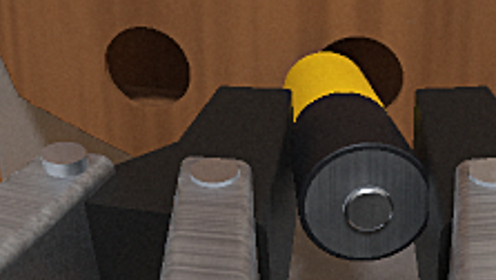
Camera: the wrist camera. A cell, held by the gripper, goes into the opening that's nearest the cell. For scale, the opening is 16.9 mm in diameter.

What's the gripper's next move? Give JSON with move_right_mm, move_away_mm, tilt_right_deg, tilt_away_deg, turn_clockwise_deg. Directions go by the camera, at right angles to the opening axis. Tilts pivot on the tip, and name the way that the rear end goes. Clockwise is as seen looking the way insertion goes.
{"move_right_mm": 5.5, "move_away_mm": -0.5, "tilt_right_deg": -7, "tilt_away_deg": 8, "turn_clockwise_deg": 0}
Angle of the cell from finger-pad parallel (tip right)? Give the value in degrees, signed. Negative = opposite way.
-7
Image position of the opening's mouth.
(356, 80)
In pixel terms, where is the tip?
(324, 91)
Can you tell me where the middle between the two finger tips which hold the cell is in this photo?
(353, 157)
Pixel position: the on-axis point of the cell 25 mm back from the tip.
(340, 134)
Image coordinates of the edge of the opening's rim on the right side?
(403, 81)
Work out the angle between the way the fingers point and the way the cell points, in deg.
14°
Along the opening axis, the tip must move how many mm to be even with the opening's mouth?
5 mm
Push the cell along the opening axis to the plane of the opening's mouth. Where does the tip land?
(325, 81)
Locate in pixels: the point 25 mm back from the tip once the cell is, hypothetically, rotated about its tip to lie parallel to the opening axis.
(317, 155)
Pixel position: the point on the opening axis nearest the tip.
(356, 89)
